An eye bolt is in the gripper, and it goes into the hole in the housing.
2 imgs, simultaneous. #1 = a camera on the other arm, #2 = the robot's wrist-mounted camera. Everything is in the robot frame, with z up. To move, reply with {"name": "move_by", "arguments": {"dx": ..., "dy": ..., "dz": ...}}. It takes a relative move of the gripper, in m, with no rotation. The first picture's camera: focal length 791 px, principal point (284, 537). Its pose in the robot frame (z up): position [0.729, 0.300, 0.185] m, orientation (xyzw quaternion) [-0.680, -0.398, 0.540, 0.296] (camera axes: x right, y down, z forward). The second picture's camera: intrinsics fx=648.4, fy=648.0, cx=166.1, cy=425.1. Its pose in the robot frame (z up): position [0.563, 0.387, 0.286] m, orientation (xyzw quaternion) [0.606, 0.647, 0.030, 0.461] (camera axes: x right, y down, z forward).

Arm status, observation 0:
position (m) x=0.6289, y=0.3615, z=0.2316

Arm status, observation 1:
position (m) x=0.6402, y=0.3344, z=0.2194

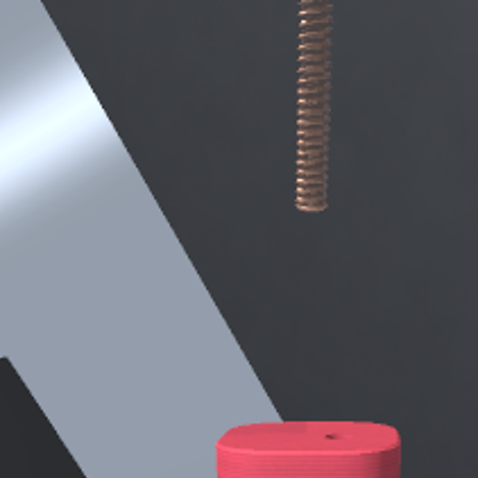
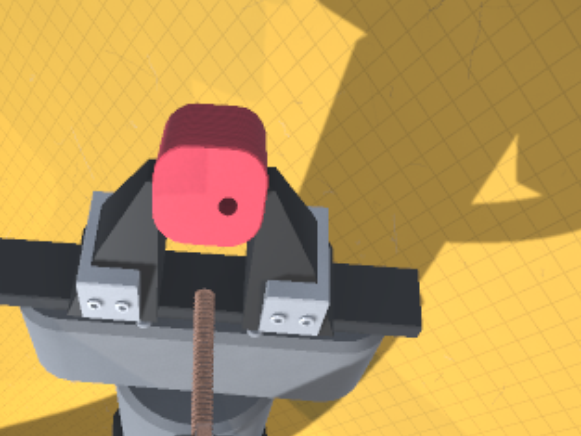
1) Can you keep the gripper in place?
{"name": "move_by", "arguments": {"dx": 0.0000, "dy": 0.0000, "dz": 0.0000}}
